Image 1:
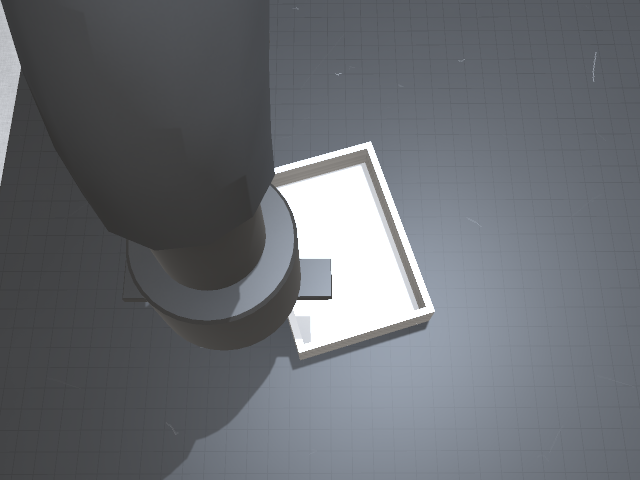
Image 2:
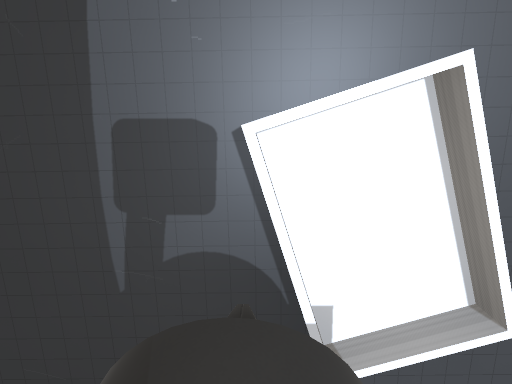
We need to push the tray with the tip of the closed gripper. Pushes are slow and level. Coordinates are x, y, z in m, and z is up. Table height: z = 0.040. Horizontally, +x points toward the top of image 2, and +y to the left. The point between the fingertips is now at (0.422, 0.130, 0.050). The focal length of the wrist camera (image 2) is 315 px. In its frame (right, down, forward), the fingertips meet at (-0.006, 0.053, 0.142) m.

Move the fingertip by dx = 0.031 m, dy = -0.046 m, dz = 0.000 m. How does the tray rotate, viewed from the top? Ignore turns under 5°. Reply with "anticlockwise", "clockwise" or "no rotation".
no rotation

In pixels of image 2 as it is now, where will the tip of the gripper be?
(349, 245)

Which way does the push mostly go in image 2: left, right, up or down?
right

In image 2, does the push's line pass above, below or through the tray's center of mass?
Through it
